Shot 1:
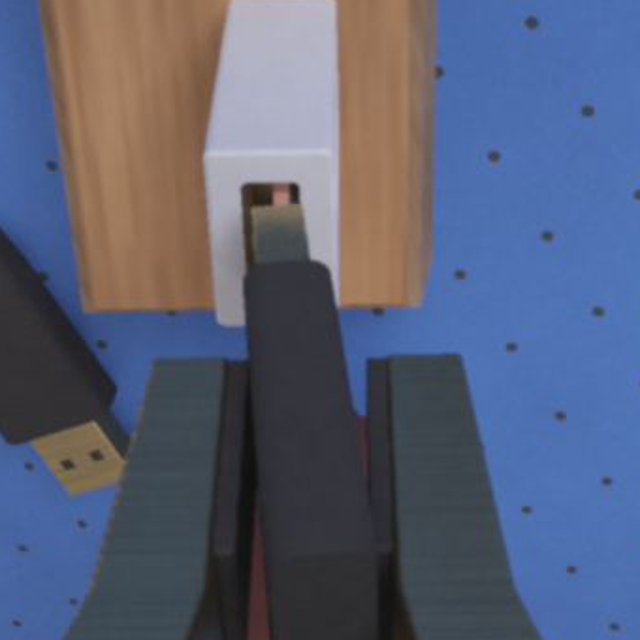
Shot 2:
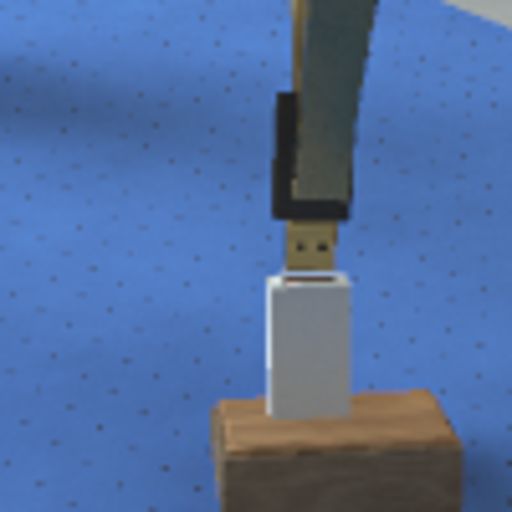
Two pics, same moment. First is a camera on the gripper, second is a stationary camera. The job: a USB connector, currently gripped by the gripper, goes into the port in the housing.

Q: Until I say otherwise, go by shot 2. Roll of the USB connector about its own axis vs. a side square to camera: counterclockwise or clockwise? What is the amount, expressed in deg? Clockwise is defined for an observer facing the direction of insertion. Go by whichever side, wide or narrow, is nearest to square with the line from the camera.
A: Unclear from this view: somewhere between 4° clockwise and 43° counterclockwise. I'd look again from closer, or from another side.
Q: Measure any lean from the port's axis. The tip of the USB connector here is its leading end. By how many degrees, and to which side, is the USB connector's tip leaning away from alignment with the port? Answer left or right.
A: 2 degrees, left
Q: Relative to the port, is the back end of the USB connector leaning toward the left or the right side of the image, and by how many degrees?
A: Toward the right side, 2 degrees
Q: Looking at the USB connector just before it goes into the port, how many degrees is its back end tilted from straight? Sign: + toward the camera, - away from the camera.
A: -6°
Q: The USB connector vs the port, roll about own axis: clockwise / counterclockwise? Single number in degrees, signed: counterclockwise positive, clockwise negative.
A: 0
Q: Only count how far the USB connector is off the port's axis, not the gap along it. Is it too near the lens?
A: No
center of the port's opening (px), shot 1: [273, 242]
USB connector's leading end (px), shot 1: [279, 259]
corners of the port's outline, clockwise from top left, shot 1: [239, 182], [299, 181], [304, 300], [247, 301]
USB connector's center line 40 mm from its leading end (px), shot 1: [322, 619]
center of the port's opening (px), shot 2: [308, 279]
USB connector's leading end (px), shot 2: [309, 269]
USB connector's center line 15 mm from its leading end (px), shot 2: [311, 207]
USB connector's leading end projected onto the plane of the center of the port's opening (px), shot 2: [309, 278]
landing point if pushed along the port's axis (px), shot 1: [280, 245]
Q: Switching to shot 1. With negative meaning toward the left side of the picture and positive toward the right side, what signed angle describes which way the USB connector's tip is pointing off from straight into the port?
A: -6°
